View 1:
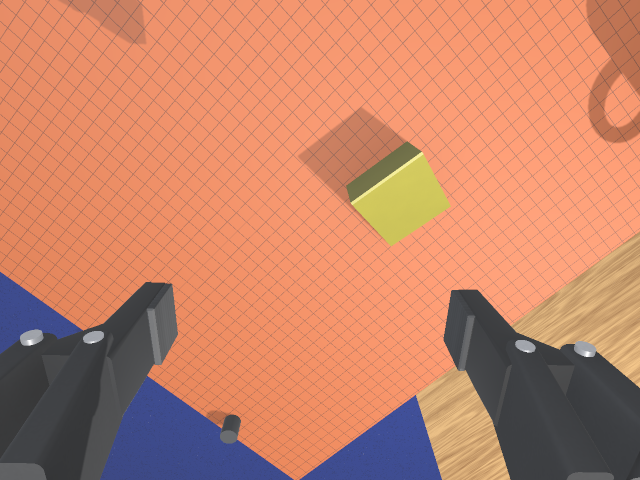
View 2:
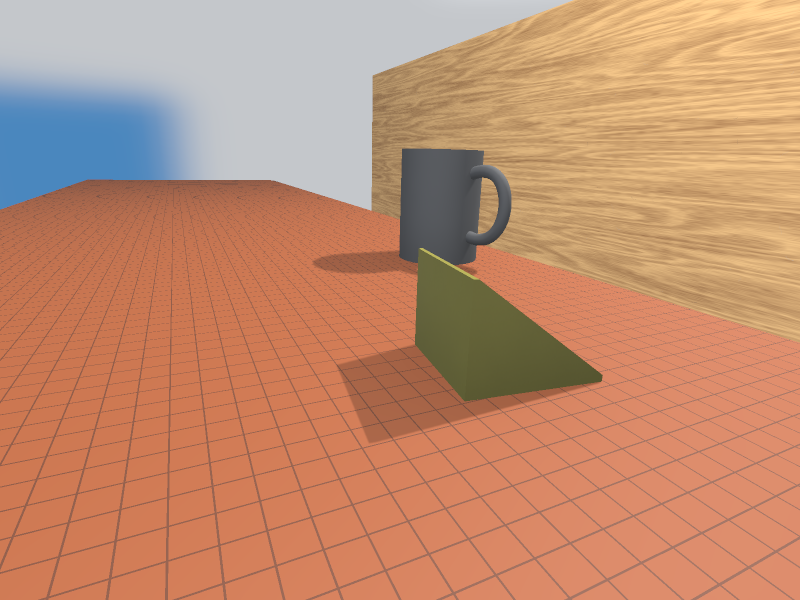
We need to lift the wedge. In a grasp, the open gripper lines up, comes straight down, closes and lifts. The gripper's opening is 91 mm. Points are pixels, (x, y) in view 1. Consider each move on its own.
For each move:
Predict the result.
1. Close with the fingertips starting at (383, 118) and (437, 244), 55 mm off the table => The fingers miss it, and close on air.
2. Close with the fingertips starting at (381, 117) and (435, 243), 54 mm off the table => The fingers miss it, and close on air.
